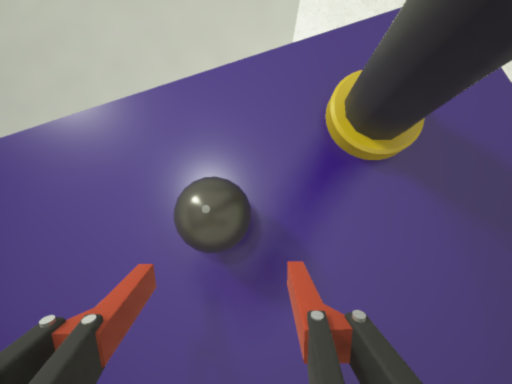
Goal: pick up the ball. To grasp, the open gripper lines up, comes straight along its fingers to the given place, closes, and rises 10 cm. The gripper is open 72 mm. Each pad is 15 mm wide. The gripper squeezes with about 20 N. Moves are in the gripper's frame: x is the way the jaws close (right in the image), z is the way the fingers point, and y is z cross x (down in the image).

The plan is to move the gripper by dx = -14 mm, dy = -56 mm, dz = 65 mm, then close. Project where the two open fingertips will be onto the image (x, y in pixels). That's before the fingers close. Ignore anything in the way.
(161, 161) and (258, 159)

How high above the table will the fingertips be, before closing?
59 mm

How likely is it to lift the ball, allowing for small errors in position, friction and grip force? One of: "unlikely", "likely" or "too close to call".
unlikely

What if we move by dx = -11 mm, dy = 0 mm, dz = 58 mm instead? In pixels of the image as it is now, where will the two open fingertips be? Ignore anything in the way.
(169, 234) and (263, 233)

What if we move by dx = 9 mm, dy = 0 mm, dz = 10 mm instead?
(176, 266) and (300, 264)

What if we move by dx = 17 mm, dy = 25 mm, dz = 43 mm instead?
(205, 274) and (303, 272)
